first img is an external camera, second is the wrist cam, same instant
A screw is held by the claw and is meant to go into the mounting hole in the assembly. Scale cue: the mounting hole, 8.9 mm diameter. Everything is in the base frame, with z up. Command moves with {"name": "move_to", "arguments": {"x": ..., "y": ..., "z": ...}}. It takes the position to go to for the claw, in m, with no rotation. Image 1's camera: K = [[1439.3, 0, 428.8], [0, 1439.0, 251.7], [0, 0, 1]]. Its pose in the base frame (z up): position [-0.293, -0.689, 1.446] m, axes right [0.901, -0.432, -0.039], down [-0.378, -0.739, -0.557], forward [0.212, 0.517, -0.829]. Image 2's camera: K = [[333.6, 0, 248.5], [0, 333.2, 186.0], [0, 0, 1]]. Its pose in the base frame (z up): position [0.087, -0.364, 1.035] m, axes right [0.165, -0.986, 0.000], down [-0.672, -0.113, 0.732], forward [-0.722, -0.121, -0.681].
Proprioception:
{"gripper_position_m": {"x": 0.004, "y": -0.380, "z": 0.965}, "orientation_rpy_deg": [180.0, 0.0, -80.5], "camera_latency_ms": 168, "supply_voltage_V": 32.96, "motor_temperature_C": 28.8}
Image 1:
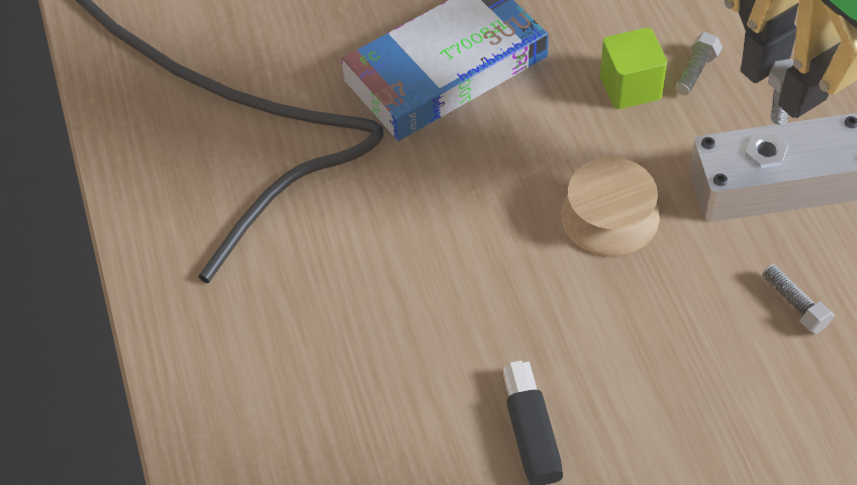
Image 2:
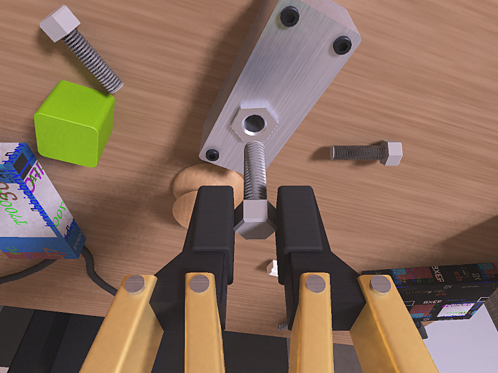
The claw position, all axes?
{"x": 0.004, "y": -0.380, "z": 0.965}
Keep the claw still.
{"name": "move_to", "arguments": {"x": 0.004, "y": -0.380, "z": 0.965}}
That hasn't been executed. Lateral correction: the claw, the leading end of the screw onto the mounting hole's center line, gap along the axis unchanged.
{"name": "move_to", "arguments": {"x": 0.000, "y": -0.381, "z": 0.965}}
